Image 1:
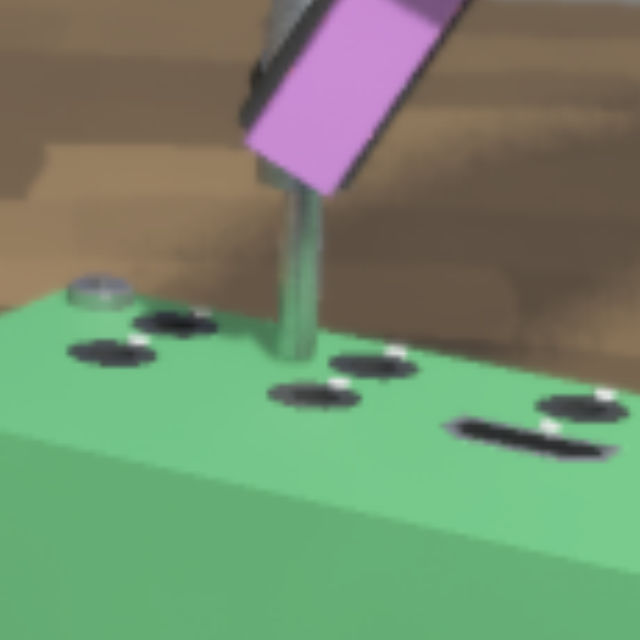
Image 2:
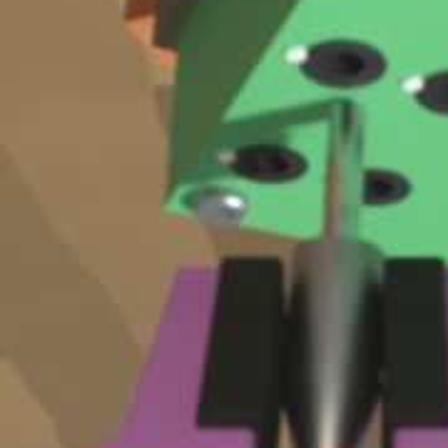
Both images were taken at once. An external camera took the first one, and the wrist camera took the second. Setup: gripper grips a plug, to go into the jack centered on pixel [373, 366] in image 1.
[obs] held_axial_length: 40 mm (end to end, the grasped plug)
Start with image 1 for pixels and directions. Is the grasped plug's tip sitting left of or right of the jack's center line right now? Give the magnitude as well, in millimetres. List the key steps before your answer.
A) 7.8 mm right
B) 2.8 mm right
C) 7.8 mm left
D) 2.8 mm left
Tip at [294, 359], jack at [373, 366]
Gap along the axis ≈ 0.2 mm
Pushed straight in, it lands at [294, 361]
Its miss has a component of 78.8 px left
Scale that way ≈ 10.11 px/mm
Offset = 78.8 / 10.11 = 7.8 mm
=> C
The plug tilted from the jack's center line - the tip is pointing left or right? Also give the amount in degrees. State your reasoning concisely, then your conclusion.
Tip at [294, 359]
10 mm back along its center line: [300, 261]
If it were straight, that would be at [300, 261]
The difference has a component of 0.4 px right
At about 10.12 px/mm, that's 0.4 / 10.12 = 0.0 mm
Its back end leans asin(0.0 / 10) = 0° that way
=> 0°
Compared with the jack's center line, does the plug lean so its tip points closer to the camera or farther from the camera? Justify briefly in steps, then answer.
If it were straight, the plug would be seen about 74° from end-on
It's seen about 76° from end-on
Its back end leans 76 - 74 = 2° farther from the camera, so its tip points closer to the camera
=> closer
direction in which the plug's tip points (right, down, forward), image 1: [-0.05, 0.99, 0.11]
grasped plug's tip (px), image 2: [348, 106]
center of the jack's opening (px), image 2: [343, 64]
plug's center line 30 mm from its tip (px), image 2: [332, 365]
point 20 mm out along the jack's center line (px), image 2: [338, 238]
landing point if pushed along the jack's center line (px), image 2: [348, 105]
